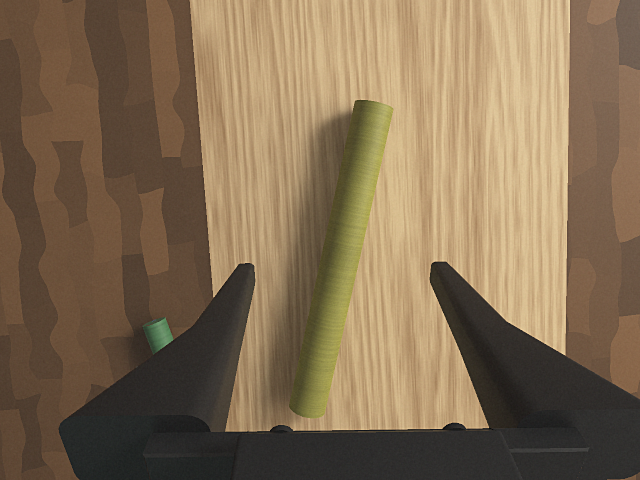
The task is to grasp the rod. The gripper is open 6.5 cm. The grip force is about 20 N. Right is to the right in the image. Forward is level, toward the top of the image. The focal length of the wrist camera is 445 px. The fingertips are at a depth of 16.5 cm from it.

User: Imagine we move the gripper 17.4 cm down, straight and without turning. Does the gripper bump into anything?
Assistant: Yes

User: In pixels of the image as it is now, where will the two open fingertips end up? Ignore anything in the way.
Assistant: [285, 230] and [371, 229]

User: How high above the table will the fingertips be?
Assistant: -2.4 cm
